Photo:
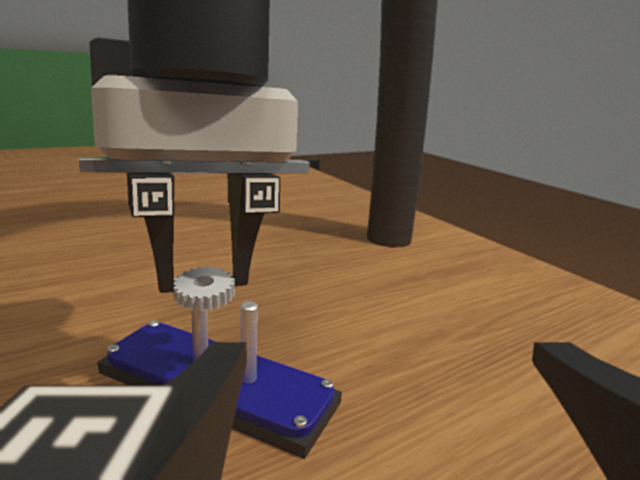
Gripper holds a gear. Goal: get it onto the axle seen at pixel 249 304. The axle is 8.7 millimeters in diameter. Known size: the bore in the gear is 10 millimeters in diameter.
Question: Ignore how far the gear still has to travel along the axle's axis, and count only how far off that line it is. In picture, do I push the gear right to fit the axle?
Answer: Yes

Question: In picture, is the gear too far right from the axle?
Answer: No

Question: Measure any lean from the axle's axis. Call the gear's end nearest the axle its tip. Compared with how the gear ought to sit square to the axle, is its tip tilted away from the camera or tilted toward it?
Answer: Away from the camera

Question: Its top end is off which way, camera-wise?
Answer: Toward the camera.

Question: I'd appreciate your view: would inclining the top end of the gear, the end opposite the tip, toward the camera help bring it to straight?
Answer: No

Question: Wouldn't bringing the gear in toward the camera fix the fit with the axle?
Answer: No

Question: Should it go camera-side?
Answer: No.
